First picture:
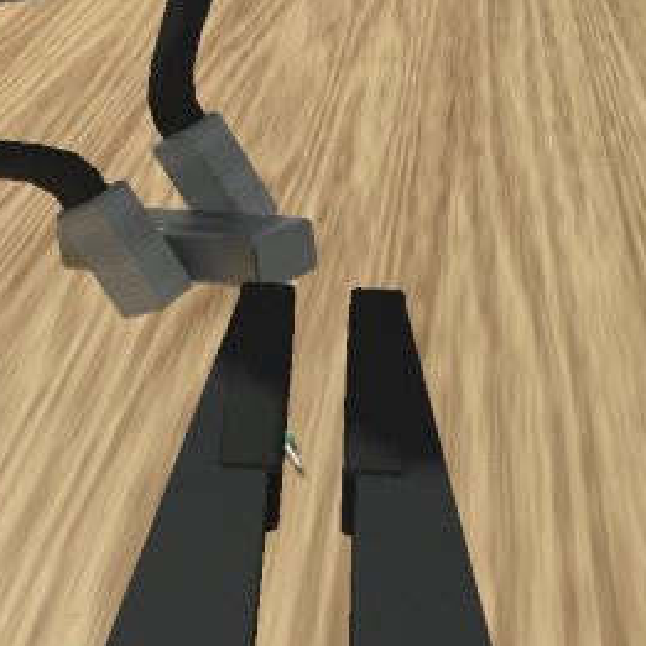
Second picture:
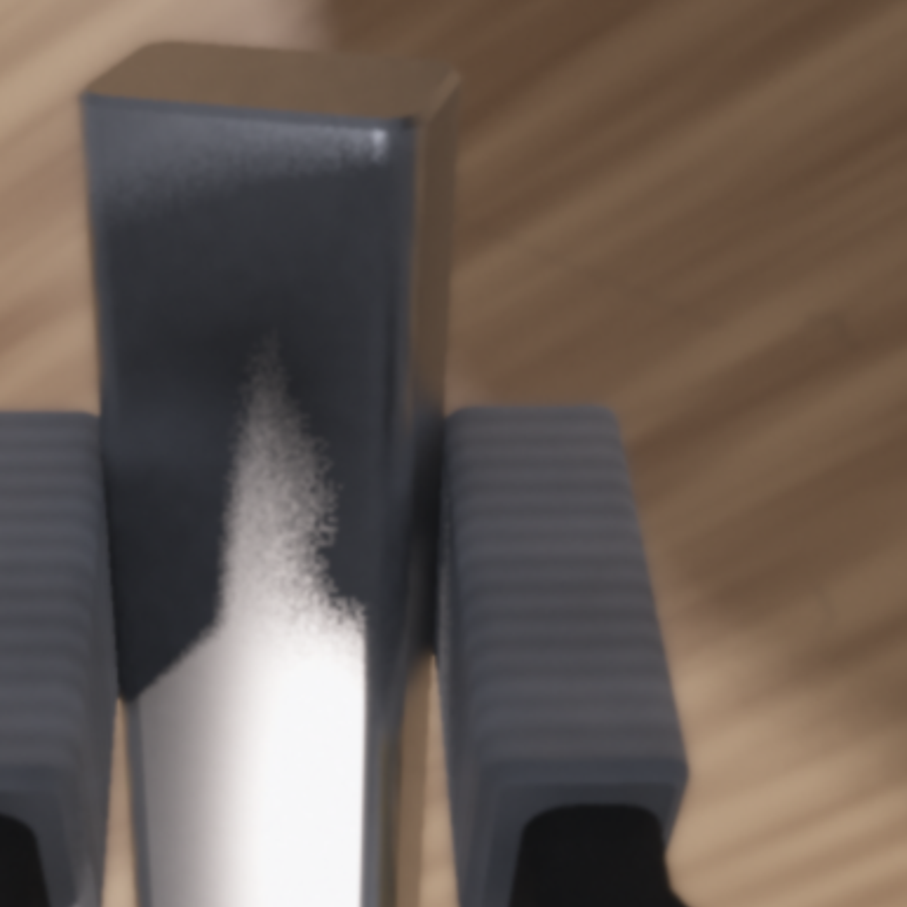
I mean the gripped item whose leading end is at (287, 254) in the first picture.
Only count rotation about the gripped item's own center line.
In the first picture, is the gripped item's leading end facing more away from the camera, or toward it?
toward
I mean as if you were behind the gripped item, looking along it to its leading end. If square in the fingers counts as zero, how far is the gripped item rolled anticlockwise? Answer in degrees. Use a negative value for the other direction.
17
